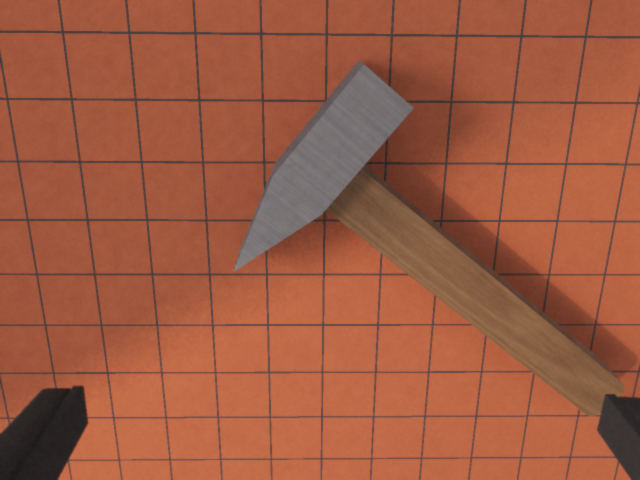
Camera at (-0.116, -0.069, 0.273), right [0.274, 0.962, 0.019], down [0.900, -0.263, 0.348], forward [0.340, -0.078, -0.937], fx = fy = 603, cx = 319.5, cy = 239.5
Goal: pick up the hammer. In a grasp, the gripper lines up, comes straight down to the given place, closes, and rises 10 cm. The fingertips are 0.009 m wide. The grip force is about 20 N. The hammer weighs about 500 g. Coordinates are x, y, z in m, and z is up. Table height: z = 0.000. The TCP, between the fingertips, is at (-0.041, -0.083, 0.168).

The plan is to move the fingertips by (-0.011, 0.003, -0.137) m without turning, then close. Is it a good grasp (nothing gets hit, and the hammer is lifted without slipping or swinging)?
No.

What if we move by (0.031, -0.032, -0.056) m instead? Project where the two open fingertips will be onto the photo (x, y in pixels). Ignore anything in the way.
(93, 401) and (432, 406)
